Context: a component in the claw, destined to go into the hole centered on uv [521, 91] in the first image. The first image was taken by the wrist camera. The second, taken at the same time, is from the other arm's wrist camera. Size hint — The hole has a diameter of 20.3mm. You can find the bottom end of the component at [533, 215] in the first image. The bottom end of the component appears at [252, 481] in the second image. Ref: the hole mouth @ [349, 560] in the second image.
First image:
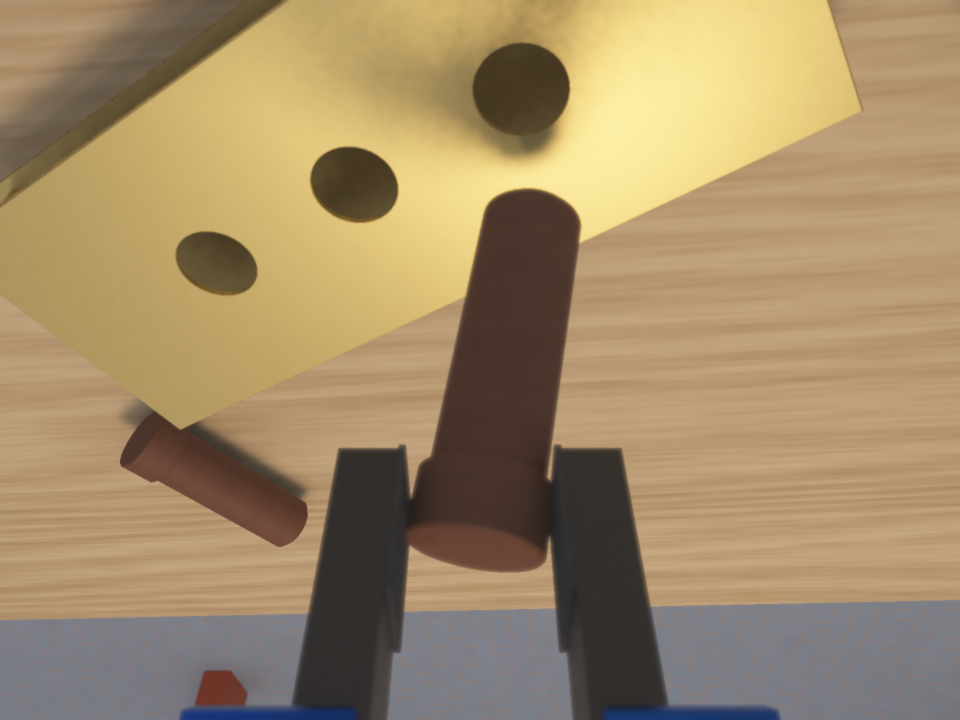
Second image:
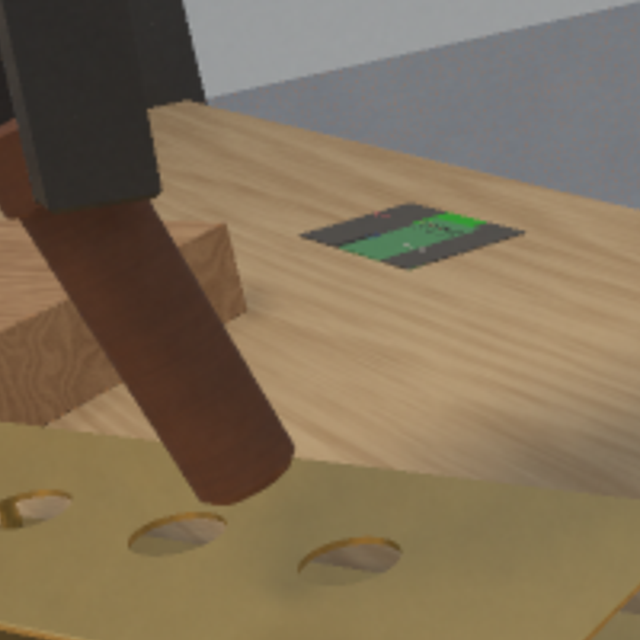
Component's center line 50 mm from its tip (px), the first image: [493, 441]
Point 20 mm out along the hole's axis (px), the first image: [521, 139]
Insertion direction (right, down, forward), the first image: [0.03, -0.70, 0.71]
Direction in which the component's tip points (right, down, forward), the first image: [0.17, -0.86, 0.49]
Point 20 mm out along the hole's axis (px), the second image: [328, 464]
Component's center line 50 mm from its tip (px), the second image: [95, 226]
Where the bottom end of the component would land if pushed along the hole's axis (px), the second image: [280, 591]
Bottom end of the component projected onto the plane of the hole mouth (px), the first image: [531, 156]

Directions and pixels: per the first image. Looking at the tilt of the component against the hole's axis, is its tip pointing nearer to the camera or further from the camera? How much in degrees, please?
Nearer, 15°

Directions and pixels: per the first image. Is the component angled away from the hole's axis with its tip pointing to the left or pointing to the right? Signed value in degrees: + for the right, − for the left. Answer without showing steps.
9

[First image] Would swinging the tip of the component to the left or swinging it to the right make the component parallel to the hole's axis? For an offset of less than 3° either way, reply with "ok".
Left

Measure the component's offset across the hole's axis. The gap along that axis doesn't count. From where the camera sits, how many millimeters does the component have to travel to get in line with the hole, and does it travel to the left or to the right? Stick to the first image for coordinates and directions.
2 mm, to the left

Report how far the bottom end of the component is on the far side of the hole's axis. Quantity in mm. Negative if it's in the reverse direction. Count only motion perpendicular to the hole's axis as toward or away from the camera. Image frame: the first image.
15

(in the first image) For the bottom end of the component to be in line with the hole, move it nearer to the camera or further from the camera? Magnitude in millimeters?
Nearer, 15 mm
